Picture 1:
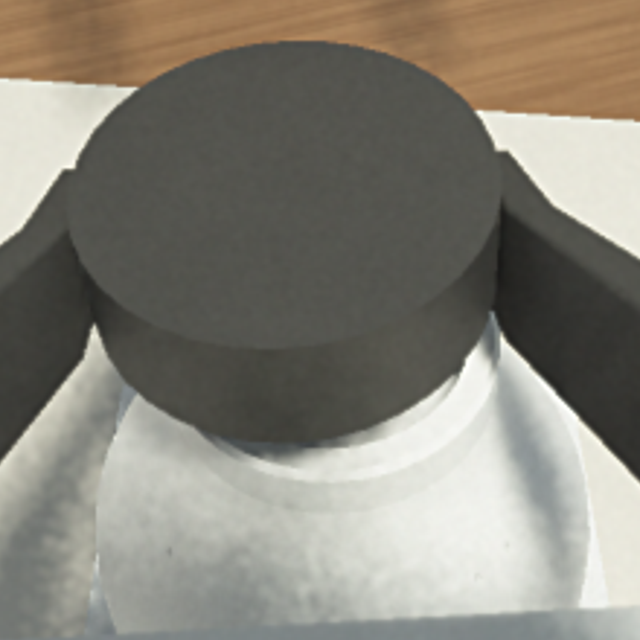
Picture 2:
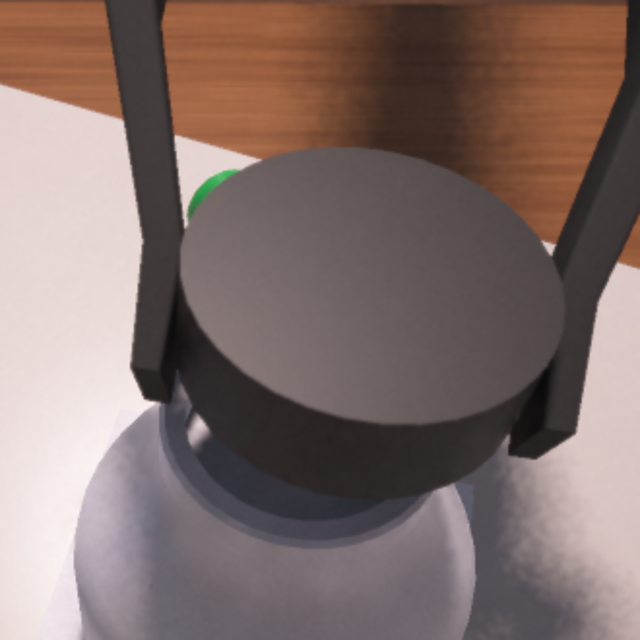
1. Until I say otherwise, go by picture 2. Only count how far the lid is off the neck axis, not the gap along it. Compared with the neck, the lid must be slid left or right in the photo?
Left

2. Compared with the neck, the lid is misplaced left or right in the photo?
Right

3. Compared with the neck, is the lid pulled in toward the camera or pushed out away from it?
Pushed out
